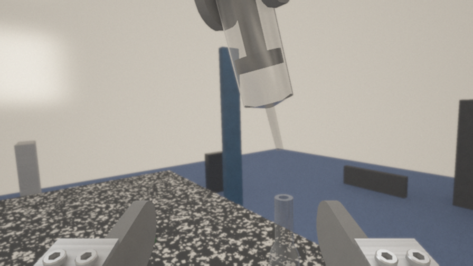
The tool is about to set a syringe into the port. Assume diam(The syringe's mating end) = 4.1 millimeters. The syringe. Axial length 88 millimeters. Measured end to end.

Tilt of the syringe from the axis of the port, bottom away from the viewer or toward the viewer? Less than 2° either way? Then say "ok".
away

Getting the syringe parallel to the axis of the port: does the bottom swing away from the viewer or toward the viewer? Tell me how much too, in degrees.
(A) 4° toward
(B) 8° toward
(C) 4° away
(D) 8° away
B

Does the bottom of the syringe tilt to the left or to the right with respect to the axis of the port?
right

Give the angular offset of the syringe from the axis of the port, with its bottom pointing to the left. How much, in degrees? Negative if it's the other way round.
-12

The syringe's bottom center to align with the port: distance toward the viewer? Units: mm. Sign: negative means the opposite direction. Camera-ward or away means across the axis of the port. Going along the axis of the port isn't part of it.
0.8
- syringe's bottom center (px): (279, 149)
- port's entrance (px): (283, 197)
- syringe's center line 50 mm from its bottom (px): (252, 37)
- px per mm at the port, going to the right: 2.2
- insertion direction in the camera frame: [0.03, 0.99, 0.11]
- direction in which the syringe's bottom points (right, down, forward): [0.26, 0.94, 0.20]
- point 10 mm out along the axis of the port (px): (283, 176)
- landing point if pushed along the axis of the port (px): (280, 196)
